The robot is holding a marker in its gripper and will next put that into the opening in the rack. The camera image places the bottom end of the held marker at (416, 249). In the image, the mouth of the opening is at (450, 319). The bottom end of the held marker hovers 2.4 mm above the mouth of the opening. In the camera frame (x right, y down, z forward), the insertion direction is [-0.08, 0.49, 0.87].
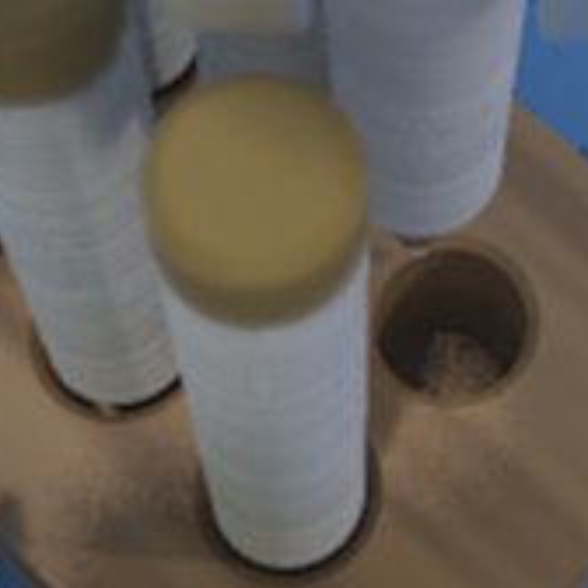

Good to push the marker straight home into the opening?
Not yet. Swing the marker's upper end 4 degrees further from the camera, pivoting on its bottom. Move the marker 3.2 mm to the right and 4.6 mm nearer to the camera. Then guide it straight in.
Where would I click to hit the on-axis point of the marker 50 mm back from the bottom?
(424, 15)
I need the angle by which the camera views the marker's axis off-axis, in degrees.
16 degrees
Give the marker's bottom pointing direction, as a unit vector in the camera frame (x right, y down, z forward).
[-0.07, 0.43, 0.90]
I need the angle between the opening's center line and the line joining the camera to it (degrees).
18 degrees
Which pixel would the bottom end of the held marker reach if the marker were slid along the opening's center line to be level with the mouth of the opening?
(415, 259)
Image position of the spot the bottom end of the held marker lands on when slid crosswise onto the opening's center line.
(451, 309)
